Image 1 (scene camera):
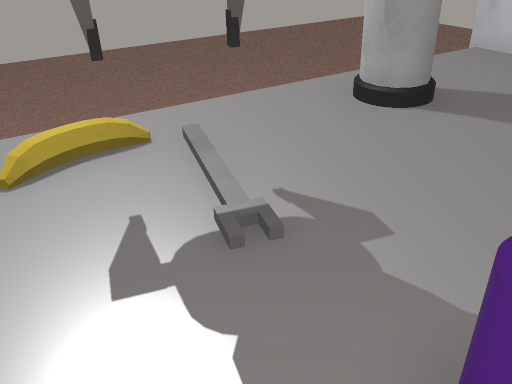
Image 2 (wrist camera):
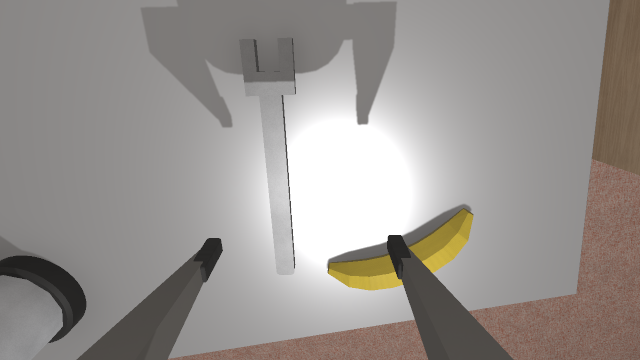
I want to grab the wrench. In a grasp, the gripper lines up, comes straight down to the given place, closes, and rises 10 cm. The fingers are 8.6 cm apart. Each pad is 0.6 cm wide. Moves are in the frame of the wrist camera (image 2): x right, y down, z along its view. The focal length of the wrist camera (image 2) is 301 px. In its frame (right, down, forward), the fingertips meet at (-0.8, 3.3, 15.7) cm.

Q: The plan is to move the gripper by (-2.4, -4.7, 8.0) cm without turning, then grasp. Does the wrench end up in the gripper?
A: Yes.

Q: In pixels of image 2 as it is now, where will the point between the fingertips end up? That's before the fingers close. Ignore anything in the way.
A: (278, 161)
